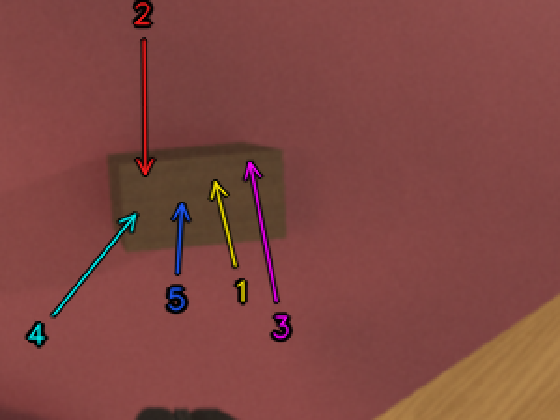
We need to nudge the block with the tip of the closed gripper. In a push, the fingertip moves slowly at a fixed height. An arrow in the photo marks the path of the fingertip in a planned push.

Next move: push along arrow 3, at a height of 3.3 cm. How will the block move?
It slides, and turns counterclockwise by about 45° (seen from above).
